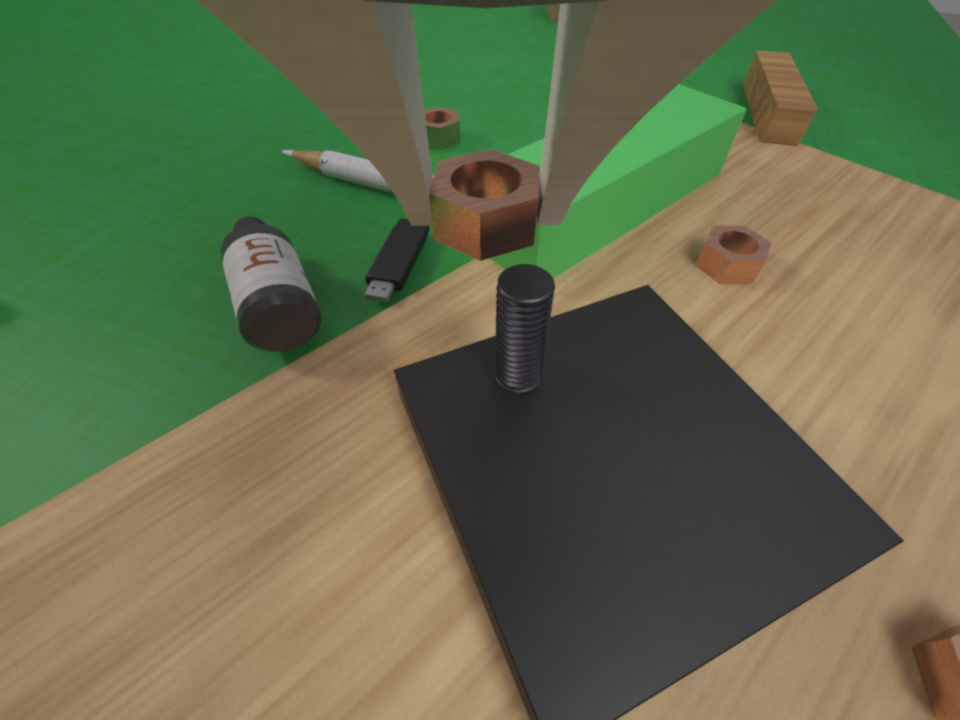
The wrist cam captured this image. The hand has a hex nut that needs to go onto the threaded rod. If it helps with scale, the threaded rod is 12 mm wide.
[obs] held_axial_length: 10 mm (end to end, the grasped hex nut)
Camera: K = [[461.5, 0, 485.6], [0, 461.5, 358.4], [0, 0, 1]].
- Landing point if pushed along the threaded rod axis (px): [486, 256]
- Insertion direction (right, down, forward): [0.00, 0.63, 0.77]
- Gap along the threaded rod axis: 7.2 mm
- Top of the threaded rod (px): [526, 281]

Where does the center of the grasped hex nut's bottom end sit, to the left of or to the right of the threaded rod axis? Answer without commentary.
Left

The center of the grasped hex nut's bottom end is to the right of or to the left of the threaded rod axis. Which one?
Left
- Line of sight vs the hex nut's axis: 55.3°
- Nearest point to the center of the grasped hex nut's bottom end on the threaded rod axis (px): [528, 251]
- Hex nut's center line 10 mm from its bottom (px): [486, 179]
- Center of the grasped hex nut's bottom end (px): [486, 226]

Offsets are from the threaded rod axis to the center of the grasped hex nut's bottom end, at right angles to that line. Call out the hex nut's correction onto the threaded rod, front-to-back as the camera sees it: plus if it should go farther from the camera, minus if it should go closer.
-7.5 mm

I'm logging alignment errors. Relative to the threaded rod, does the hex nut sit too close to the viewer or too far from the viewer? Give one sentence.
It sits too far from the viewer.

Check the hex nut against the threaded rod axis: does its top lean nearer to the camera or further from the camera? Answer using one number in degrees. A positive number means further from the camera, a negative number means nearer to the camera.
0.0
